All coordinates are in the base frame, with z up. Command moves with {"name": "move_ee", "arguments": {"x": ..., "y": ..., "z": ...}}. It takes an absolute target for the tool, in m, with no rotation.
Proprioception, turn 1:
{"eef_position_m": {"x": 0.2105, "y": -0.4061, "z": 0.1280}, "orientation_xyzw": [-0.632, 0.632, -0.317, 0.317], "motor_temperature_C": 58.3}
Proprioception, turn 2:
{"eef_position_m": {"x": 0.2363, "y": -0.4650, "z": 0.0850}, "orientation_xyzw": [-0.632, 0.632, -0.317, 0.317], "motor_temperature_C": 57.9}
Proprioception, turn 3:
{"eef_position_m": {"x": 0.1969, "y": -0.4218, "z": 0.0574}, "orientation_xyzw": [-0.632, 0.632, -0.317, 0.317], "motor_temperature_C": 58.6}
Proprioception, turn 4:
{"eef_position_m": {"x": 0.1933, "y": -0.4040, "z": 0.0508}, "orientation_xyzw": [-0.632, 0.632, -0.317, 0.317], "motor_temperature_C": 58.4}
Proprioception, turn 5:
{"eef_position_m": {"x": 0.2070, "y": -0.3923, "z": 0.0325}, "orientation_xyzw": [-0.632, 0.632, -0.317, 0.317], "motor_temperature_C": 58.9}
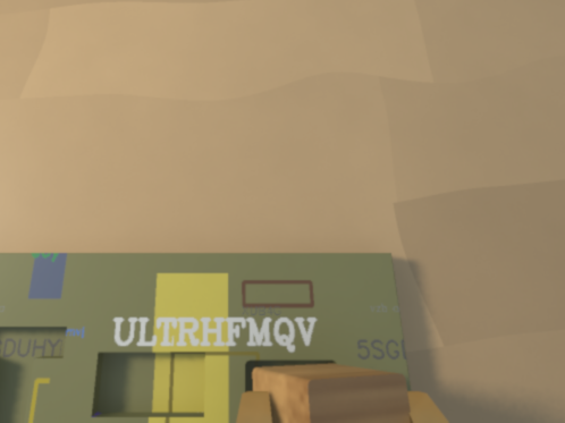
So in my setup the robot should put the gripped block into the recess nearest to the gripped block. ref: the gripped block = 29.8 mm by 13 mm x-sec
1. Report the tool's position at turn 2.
{"x": 0.2363, "y": -0.4650, "z": 0.0850}
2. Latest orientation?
[-0.632, 0.632, -0.317, 0.317]
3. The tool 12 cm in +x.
{"name": "move_ee", "arguments": {"x": 0.3270, "y": -0.3923, "z": 0.0325}}
